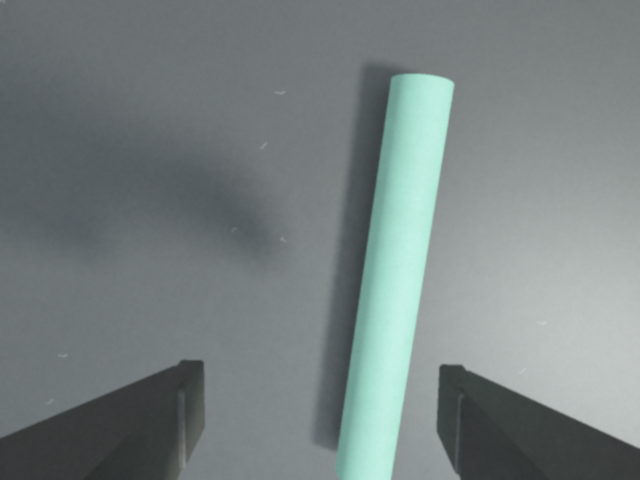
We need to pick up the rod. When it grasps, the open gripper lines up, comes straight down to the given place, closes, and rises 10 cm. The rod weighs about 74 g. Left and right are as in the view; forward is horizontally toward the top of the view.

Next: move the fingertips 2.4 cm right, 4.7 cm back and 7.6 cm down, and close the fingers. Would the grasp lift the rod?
Yes.

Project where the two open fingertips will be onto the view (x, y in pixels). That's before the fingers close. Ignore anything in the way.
(304, 419) and (448, 422)

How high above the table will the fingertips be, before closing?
1.0 cm

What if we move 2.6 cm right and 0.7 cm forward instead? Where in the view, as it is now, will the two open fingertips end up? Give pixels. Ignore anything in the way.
(298, 371) and (533, 375)

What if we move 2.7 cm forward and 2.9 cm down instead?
(224, 276) and (418, 279)

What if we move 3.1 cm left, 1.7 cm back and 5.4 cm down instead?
(162, 375) and (325, 378)

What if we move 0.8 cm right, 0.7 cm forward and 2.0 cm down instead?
(246, 345) and (449, 349)
